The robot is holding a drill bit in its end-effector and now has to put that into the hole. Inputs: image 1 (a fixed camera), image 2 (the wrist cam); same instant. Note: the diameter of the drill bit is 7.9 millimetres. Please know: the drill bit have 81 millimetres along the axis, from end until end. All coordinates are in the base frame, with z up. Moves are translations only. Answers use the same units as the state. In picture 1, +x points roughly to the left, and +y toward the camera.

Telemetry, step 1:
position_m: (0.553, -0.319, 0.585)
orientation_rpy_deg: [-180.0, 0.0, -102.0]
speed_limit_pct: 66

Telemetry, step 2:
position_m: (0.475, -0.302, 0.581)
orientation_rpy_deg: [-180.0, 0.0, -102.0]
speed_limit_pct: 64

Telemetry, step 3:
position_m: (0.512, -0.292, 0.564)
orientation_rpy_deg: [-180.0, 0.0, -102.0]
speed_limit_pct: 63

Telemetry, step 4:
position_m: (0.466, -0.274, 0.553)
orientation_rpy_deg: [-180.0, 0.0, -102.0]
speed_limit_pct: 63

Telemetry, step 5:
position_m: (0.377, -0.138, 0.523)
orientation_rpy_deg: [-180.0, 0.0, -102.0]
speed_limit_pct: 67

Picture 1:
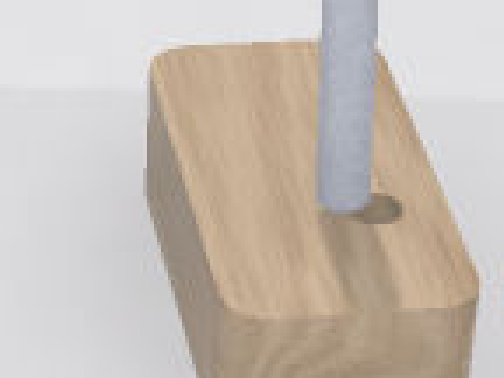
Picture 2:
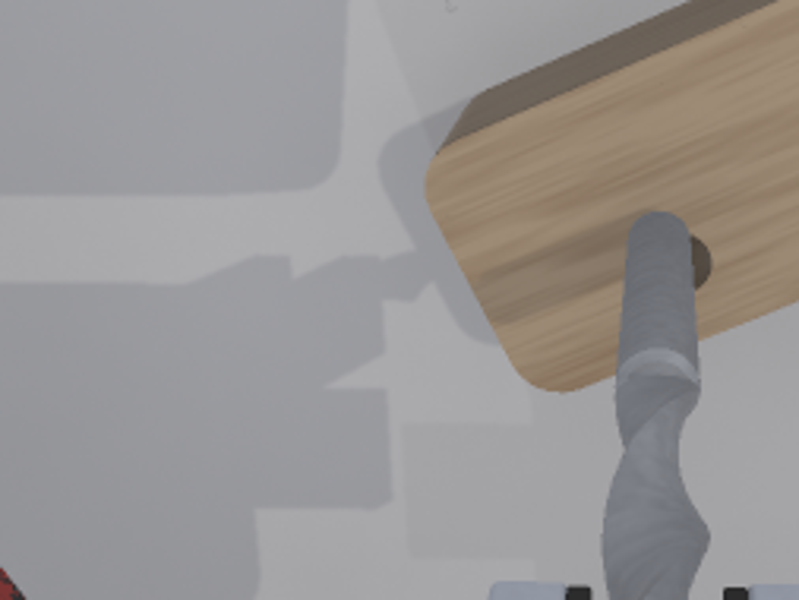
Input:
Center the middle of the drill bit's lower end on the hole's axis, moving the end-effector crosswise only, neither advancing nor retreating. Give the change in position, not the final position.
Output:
(-0.005, -0.002, 0.000)
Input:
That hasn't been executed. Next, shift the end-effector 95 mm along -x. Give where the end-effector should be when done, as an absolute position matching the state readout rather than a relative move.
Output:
(0.282, -0.138, 0.523)
